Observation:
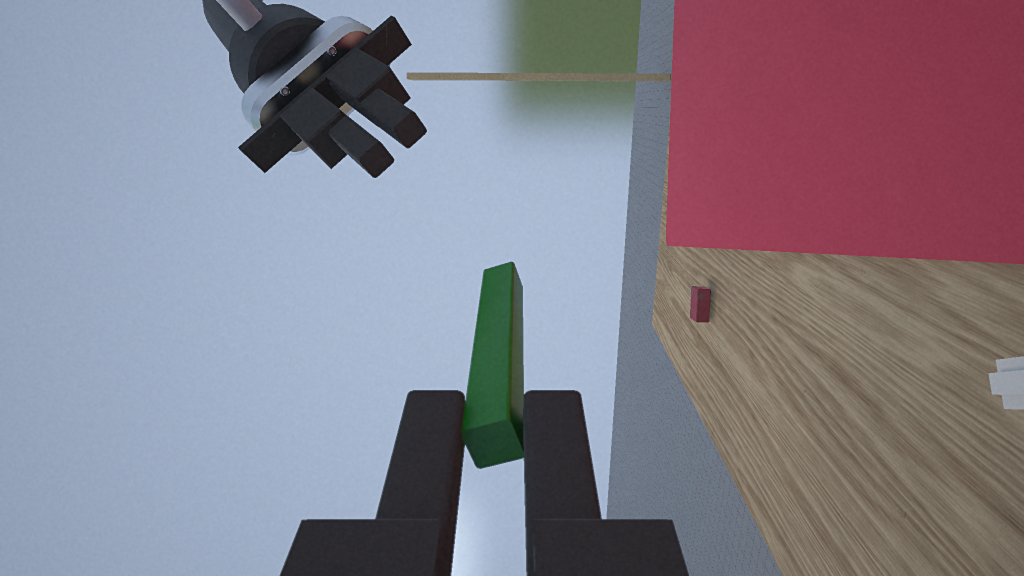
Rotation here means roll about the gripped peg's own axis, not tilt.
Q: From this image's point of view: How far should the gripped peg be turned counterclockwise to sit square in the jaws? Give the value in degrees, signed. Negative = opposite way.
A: -18
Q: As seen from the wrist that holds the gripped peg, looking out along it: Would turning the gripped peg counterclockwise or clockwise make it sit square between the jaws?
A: Clockwise
